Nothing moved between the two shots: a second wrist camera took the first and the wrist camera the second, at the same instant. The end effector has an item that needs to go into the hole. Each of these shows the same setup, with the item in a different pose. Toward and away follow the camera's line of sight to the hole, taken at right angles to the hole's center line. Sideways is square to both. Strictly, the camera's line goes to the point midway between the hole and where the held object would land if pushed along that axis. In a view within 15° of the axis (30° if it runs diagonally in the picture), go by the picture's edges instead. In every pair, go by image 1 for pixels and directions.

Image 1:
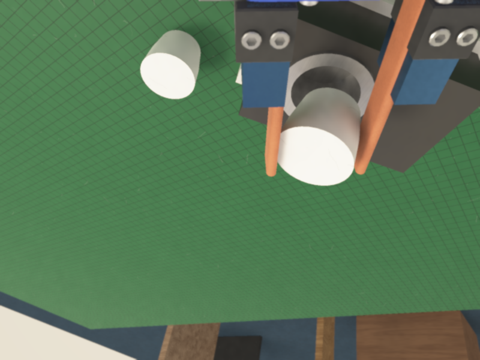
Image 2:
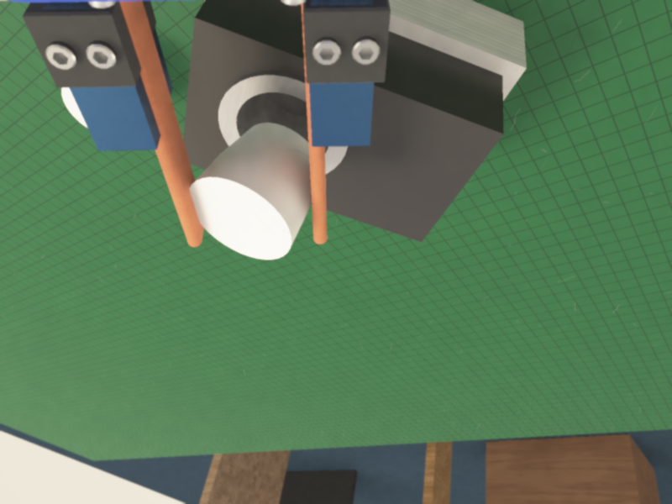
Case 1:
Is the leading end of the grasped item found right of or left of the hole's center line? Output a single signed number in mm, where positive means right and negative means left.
3
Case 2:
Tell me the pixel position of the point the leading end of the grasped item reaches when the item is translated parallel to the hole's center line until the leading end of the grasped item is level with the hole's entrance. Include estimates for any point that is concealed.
[330, 95]
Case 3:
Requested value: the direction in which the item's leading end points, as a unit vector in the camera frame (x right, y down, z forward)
[0.38, -0.74, 0.55]
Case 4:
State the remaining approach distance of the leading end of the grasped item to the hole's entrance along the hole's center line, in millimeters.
12 mm

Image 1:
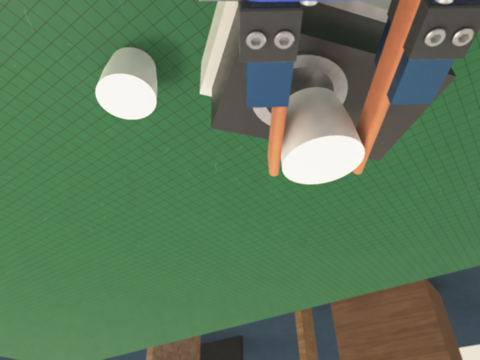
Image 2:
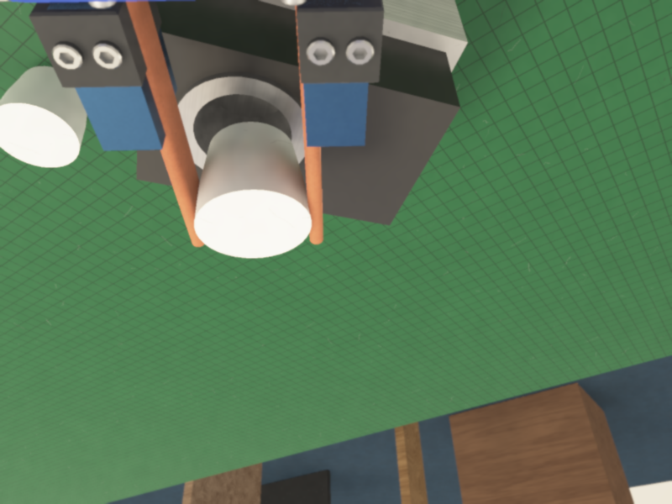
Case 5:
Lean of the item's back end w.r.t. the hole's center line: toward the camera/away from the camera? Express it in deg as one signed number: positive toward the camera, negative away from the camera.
-5
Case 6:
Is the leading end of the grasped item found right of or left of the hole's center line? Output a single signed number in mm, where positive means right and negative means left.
3
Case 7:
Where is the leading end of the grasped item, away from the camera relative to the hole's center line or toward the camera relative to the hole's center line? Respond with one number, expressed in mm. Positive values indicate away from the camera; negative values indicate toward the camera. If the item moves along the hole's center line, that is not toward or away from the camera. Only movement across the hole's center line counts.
1
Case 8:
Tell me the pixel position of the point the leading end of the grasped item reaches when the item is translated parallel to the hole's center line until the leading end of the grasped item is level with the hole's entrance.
[306, 96]
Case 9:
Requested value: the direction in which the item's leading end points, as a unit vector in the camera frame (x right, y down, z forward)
[-0.10, -0.84, 0.53]
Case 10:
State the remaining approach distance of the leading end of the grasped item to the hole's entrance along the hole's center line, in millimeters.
9 mm

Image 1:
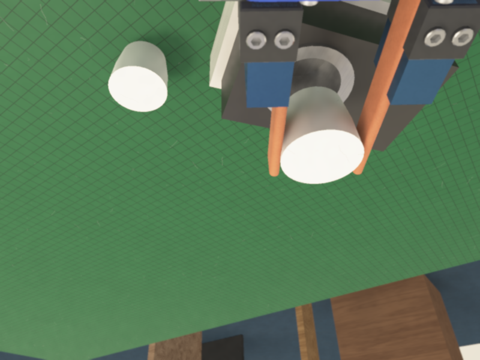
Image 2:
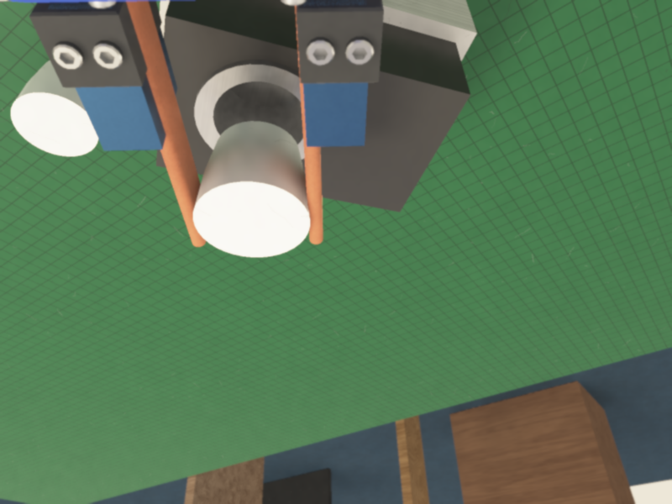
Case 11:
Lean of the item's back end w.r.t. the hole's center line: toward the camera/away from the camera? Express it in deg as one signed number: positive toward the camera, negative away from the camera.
0
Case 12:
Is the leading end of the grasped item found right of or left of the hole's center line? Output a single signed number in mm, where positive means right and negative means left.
0
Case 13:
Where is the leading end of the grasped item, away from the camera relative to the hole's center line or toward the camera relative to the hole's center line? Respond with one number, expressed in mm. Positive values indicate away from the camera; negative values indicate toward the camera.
0
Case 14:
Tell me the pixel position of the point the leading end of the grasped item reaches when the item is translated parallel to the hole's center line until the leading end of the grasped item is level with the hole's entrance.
[307, 86]
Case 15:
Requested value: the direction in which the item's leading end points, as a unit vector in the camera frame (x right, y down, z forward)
[-0.03, -0.80, 0.60]
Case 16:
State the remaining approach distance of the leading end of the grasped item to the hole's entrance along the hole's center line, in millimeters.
17 mm

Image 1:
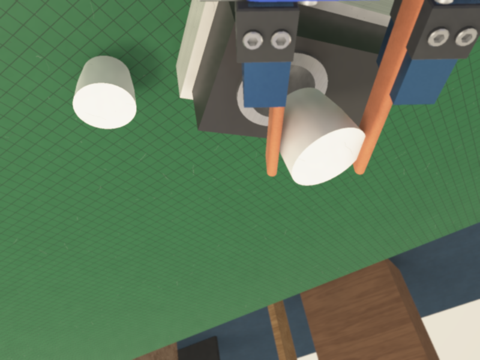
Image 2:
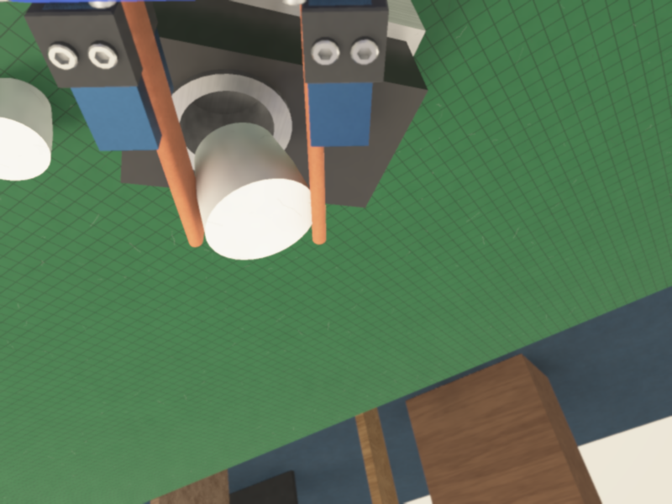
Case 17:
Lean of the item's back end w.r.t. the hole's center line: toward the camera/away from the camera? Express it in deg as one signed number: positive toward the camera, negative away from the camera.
-5
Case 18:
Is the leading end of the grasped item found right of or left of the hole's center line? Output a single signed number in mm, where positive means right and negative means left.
3
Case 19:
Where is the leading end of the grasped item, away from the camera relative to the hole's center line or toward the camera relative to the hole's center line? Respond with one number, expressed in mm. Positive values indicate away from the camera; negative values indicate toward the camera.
-2
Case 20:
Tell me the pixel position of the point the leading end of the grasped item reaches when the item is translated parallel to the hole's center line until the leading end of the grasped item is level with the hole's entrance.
[287, 87]
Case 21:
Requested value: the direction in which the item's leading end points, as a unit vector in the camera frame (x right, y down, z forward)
[-0.37, -0.75, 0.55]
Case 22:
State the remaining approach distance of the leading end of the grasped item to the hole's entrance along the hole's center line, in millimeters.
17 mm

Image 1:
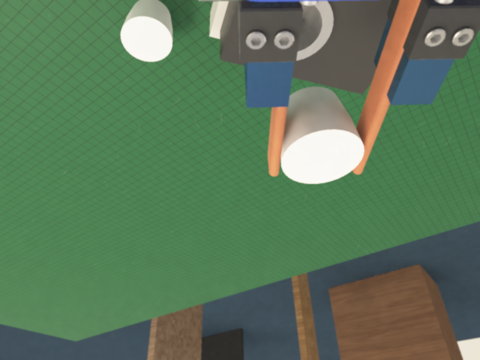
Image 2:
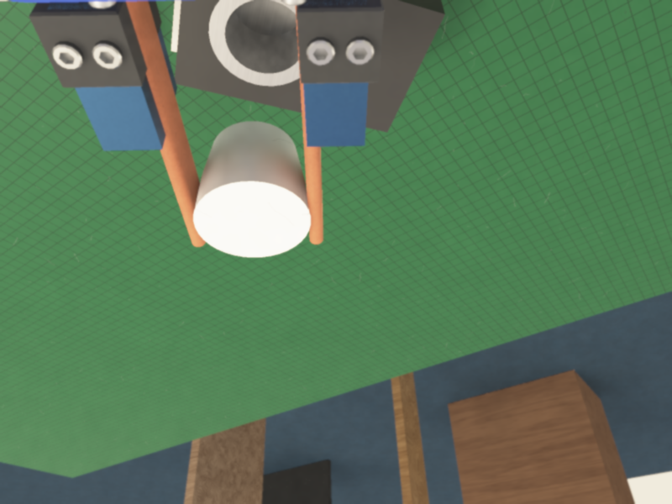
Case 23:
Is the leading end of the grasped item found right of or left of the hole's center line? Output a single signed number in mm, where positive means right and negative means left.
0
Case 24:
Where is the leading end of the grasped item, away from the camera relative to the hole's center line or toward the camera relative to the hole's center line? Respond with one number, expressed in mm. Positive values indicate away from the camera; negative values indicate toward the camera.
0
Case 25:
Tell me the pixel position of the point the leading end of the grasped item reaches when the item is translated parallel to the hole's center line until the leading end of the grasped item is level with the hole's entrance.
[293, 27]
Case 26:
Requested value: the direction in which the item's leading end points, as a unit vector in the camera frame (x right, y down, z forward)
[-0.07, -0.80, 0.60]
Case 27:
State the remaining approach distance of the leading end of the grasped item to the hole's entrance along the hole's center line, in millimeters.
68 mm
